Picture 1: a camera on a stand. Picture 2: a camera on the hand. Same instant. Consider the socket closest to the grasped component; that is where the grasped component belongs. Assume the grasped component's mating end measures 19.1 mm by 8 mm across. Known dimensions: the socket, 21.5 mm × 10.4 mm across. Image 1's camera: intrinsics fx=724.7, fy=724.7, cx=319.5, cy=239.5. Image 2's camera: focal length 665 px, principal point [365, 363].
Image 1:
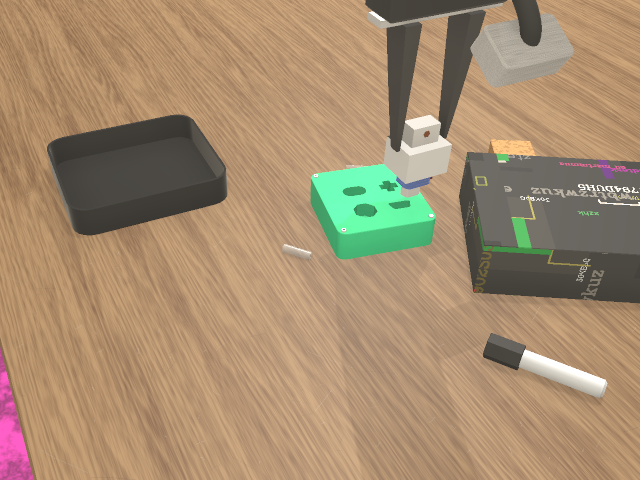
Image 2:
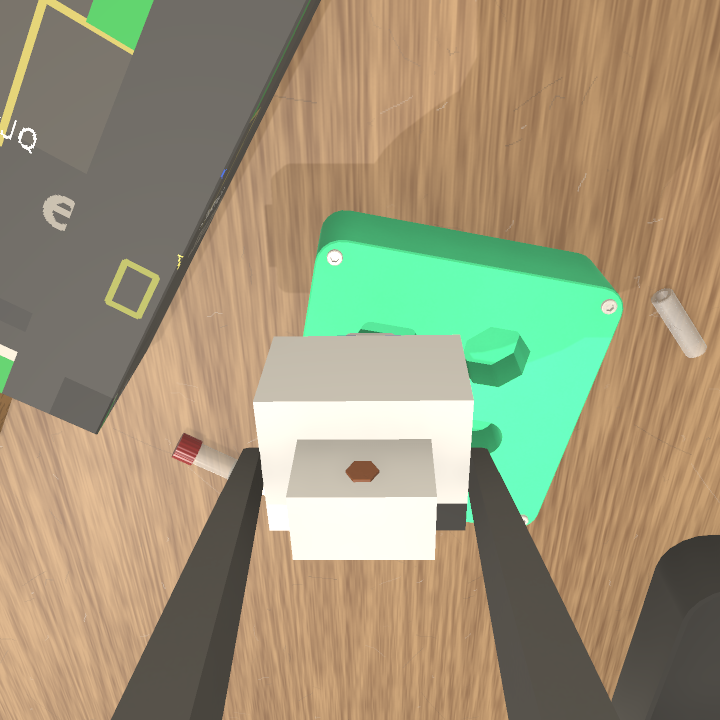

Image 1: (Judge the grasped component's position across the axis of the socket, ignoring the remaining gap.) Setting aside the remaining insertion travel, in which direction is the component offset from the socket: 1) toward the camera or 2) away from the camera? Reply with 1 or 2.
1

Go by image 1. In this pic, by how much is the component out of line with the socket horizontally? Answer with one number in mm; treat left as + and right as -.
-8.1 mm

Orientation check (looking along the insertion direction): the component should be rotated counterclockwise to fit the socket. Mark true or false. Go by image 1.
False
